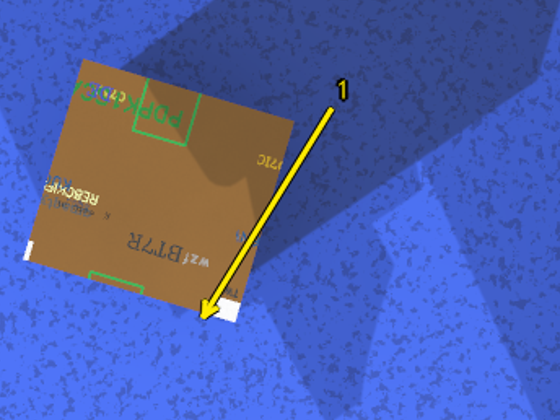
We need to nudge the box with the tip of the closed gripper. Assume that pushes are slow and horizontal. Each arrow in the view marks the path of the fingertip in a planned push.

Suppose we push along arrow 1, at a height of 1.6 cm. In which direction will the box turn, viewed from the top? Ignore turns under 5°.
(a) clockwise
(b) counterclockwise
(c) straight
a
